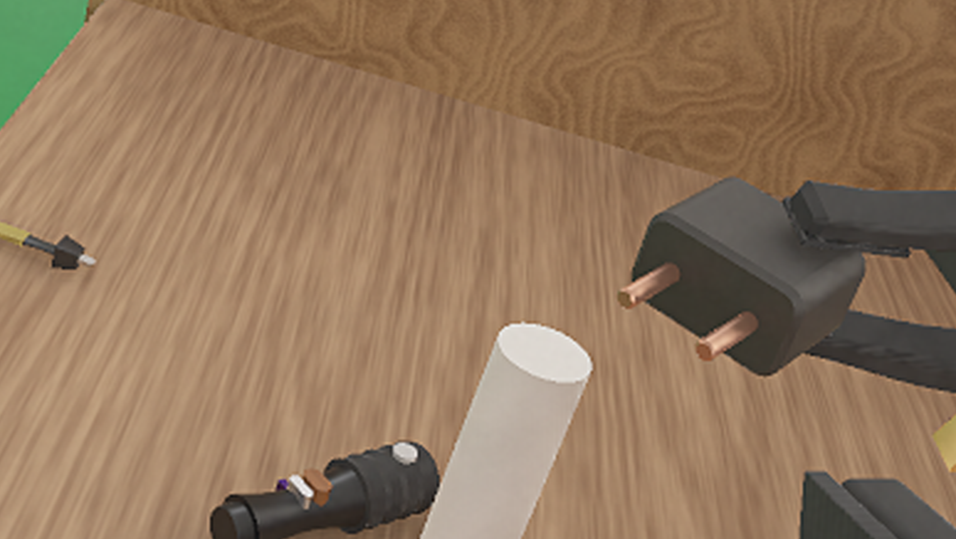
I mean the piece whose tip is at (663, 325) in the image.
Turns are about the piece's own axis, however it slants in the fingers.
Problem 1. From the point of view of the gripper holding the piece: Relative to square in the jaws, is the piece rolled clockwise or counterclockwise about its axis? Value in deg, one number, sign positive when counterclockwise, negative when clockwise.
-16
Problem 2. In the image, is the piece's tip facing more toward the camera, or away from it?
Toward
